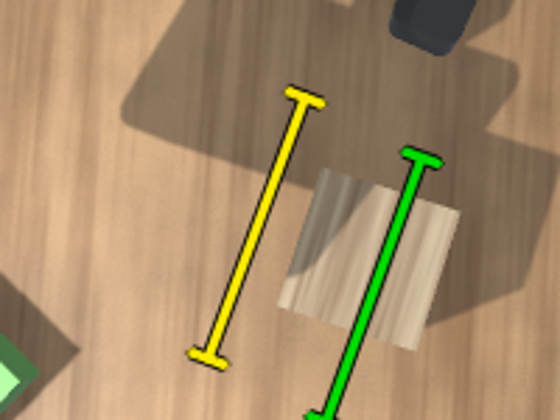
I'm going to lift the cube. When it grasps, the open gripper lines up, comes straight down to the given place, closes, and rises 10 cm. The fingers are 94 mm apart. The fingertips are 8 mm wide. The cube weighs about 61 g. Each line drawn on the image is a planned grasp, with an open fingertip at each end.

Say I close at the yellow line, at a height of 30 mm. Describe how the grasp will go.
The fingers miss it, and close on air.
